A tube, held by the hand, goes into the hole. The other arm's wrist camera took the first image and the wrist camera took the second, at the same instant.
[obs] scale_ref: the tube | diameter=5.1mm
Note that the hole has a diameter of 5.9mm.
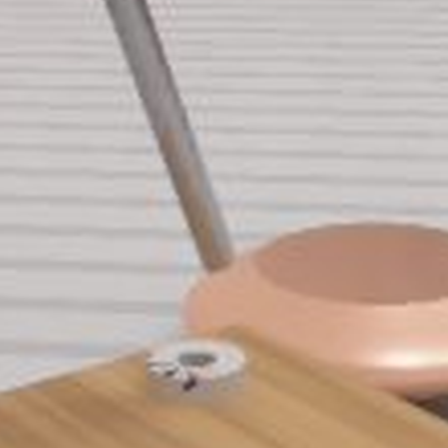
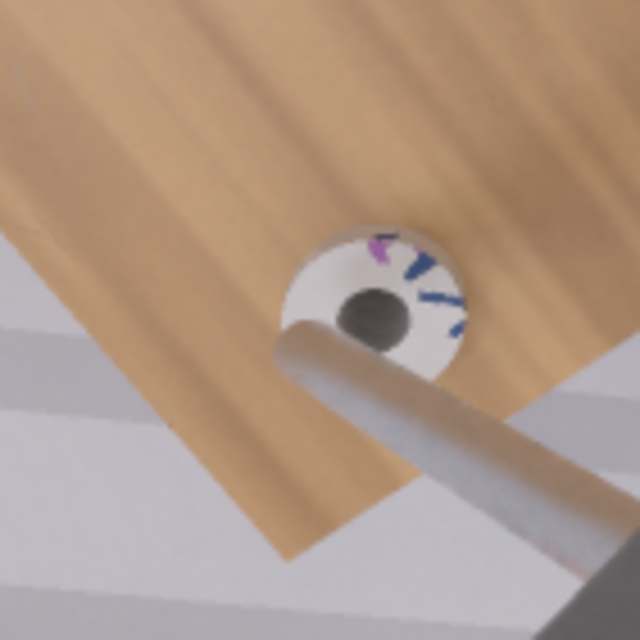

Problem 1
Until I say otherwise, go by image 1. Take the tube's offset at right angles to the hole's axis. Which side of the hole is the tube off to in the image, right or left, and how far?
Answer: Right, 3.7 mm
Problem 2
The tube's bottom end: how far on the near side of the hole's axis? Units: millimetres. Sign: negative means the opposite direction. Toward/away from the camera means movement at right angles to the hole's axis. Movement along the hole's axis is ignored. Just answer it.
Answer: +3.8
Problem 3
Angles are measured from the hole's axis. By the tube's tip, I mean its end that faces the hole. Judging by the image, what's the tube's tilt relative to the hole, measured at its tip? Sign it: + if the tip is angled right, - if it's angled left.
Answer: 16°
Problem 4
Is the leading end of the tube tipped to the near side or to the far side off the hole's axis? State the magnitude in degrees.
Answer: far side, 13 deg
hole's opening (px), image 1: (196, 359)
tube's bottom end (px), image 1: (219, 261)
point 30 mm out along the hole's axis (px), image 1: (191, 160)
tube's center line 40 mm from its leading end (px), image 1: (128, 10)
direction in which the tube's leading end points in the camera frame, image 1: [0.28, 0.82, 0.50]
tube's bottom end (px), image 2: (308, 351)
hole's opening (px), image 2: (373, 321)
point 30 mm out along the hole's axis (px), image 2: (345, 467)
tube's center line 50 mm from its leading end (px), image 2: (475, 455)
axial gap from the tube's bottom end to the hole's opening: 16.3 mm
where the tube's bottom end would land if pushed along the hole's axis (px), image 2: (326, 279)
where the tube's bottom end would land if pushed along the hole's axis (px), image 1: (222, 369)
